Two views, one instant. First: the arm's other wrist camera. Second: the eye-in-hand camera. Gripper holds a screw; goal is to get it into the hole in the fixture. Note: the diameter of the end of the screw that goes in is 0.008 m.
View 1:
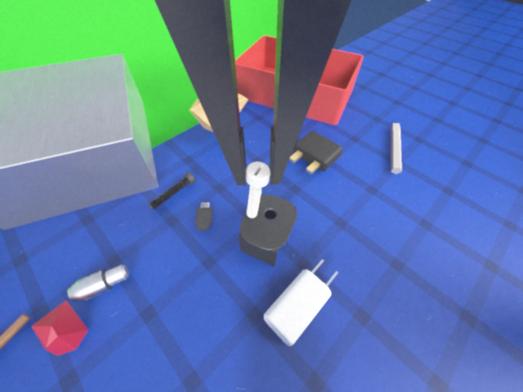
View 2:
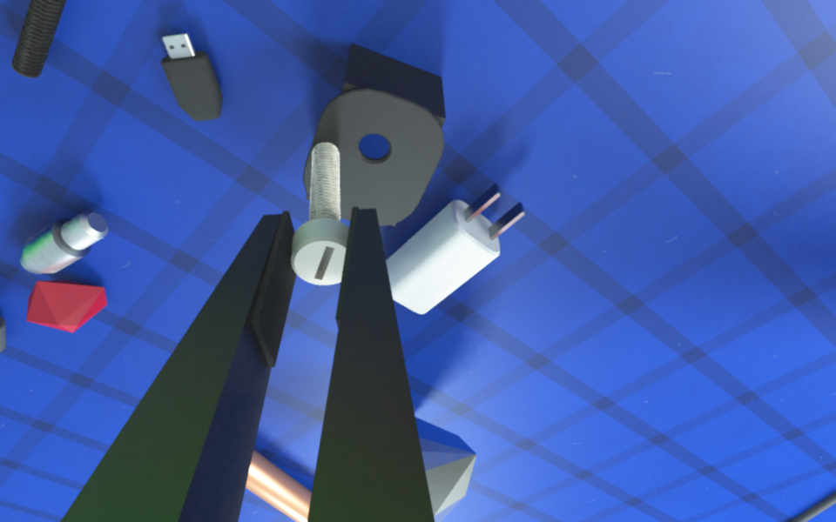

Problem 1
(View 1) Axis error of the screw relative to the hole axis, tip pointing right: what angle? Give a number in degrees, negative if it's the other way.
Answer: -6
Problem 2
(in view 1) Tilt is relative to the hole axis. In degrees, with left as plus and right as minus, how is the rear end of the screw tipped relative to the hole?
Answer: -6°
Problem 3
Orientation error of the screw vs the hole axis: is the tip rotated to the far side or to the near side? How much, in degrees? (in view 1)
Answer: 1° to the near side
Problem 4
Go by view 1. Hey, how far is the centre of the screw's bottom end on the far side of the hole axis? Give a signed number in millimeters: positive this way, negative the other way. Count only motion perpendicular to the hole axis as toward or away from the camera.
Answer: -0.7
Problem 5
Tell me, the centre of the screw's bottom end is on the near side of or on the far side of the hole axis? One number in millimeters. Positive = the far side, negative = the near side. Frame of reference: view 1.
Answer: -0.7
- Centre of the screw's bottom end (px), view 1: (251, 213)
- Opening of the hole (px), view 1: (270, 213)
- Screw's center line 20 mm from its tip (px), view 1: (254, 198)
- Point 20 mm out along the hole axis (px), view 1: (271, 198)
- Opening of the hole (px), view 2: (373, 148)
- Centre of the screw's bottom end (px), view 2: (325, 153)
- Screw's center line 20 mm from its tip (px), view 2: (325, 191)
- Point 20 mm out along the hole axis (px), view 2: (370, 187)
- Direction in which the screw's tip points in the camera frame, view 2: [-0.11, -0.65, 0.75]
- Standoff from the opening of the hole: 0.5 mm
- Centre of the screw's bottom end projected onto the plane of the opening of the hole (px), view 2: (326, 152)
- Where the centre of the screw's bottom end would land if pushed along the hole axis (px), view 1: (251, 213)
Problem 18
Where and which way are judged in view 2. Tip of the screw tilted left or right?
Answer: Left
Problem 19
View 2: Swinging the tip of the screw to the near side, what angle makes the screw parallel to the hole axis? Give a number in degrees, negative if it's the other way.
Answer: 2
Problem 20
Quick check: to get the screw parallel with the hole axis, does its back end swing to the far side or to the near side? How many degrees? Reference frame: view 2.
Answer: 2° to the far side
